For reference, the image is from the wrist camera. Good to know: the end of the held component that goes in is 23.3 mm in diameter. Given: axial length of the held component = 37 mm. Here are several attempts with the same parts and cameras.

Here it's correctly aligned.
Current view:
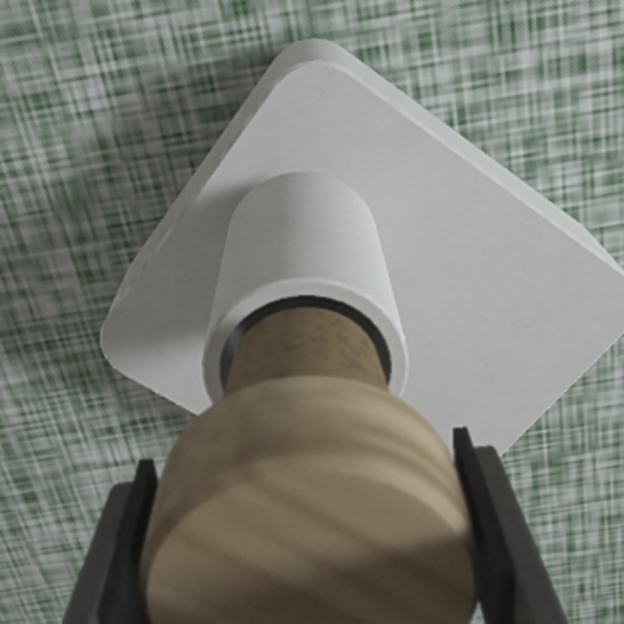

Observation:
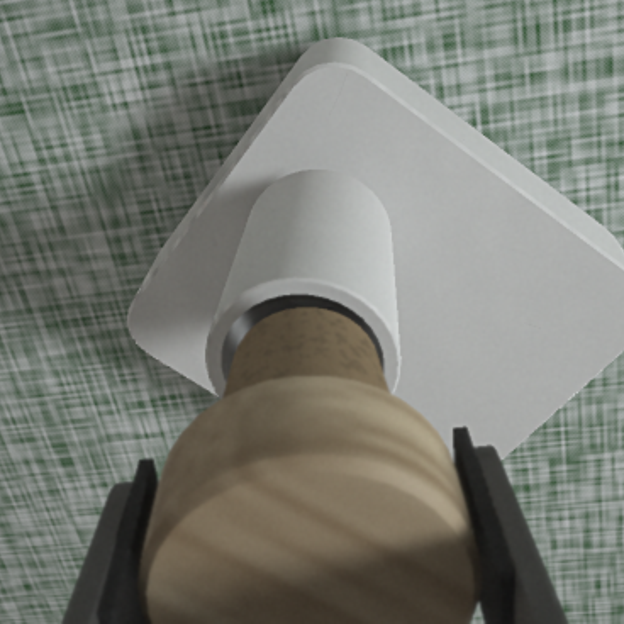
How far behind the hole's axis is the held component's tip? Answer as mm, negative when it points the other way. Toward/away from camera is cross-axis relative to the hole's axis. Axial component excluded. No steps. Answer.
-2.6
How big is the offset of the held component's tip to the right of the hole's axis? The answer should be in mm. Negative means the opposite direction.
0.6
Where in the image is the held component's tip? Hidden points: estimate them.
[305, 371]

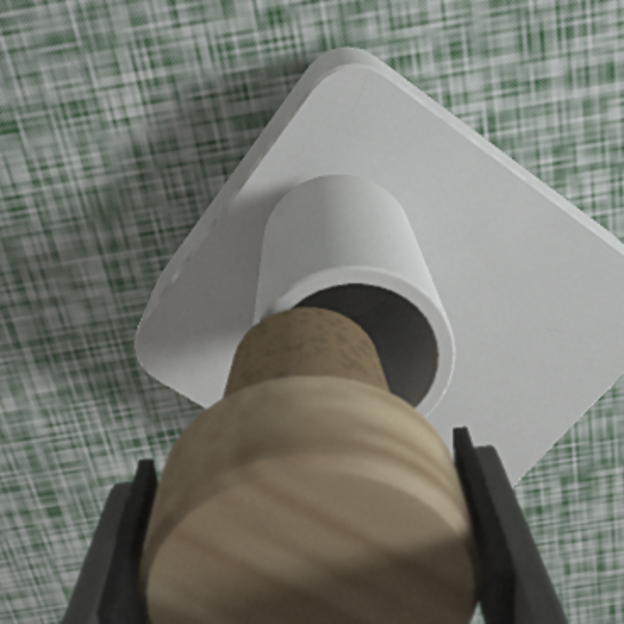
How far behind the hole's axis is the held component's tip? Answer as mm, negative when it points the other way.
0.7
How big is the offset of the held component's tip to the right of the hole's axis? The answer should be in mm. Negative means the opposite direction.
-6.7
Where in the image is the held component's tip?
[305, 371]

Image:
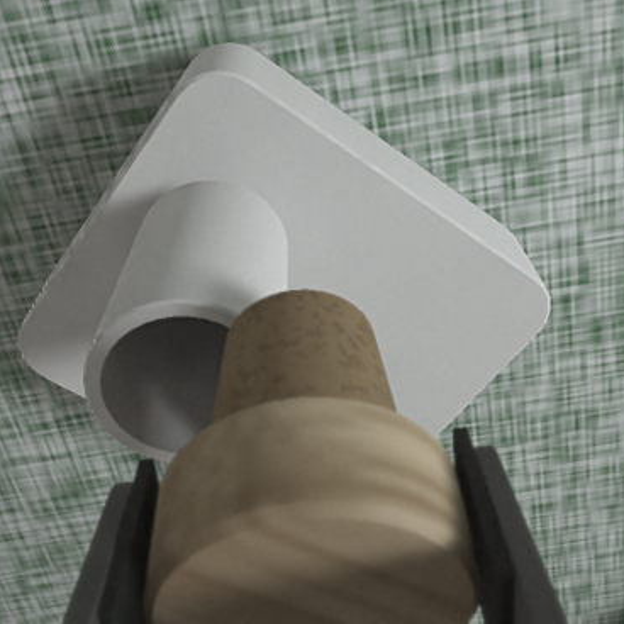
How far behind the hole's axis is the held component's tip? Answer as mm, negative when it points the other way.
-9.4
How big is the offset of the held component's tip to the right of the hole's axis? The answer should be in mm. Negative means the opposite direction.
15.4
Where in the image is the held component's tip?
[300, 348]

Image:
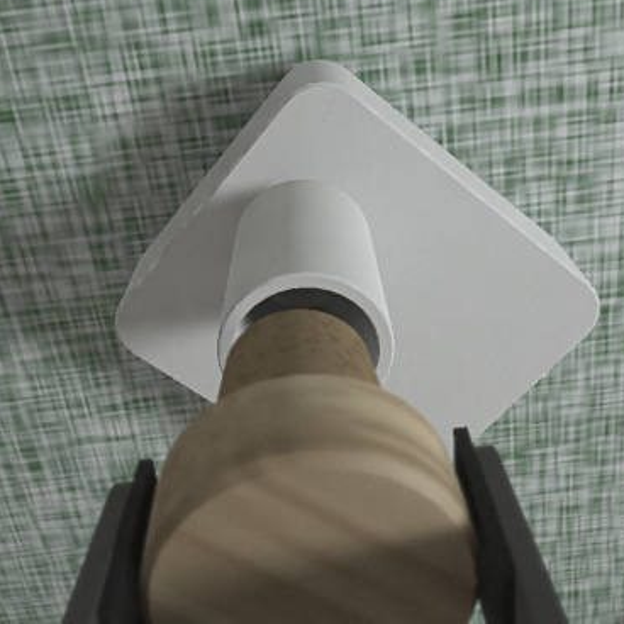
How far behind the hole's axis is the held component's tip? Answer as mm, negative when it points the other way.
-6.8
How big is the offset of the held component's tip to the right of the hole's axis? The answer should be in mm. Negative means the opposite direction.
-1.2
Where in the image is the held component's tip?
[298, 374]
